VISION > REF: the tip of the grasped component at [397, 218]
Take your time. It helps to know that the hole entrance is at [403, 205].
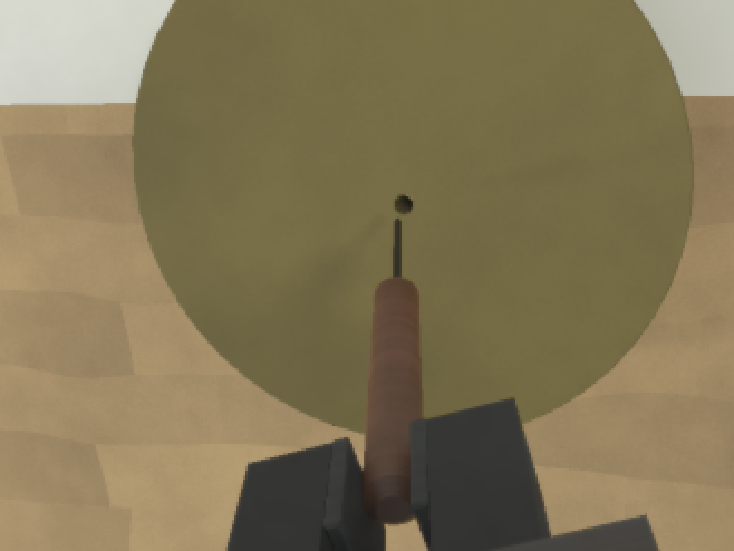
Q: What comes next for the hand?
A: Swing the grasped component's tail end 11 degrees to the left and 6 degrees toward the top of the picture, pivoting on its leading end. Then slide it straight in.
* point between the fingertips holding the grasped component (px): [397, 475]
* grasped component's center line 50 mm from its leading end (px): [396, 322]
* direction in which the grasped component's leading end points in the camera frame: [-0.02, -0.45, 0.89]
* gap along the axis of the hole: 11.2 mm
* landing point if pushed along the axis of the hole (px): [406, 205]
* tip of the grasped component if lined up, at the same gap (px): [394, 217]
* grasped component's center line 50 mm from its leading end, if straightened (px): [343, 294]
